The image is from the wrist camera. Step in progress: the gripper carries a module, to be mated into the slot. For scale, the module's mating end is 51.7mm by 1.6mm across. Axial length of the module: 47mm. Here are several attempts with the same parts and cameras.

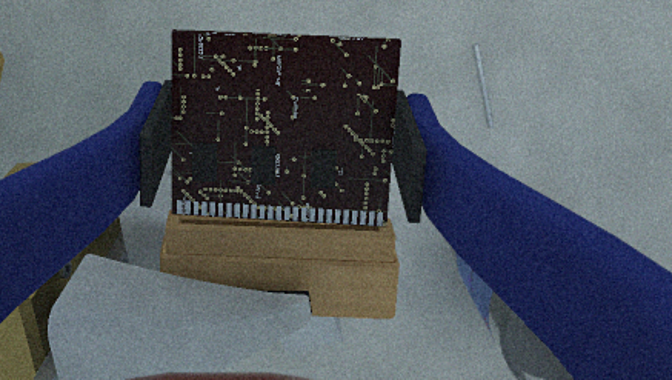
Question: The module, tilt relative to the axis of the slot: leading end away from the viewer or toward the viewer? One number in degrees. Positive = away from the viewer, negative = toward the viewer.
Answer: 0.0
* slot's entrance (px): x=279, y=223
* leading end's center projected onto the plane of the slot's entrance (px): x=276, y=258

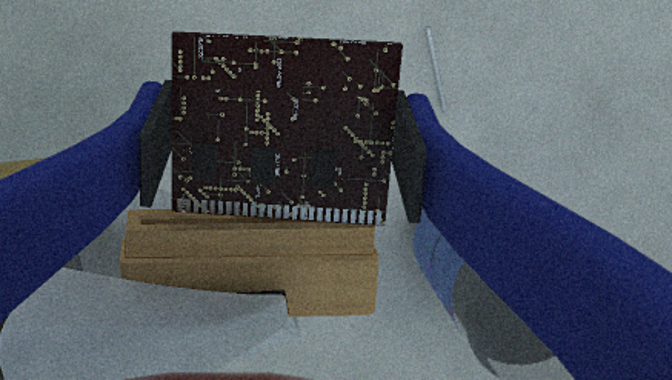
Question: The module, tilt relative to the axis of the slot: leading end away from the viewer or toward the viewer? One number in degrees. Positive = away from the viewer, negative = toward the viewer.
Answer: 3.1
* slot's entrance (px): x=250, y=218
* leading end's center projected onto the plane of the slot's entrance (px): x=277, y=221

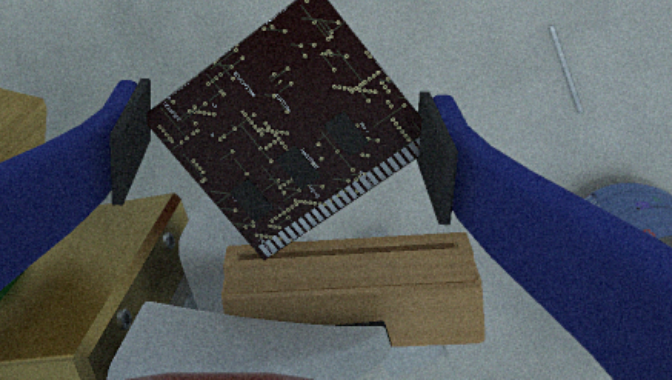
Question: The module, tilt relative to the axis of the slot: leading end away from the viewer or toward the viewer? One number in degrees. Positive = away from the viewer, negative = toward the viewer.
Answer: -0.8
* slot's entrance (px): x=344, y=249
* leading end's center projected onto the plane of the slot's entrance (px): x=355, y=257
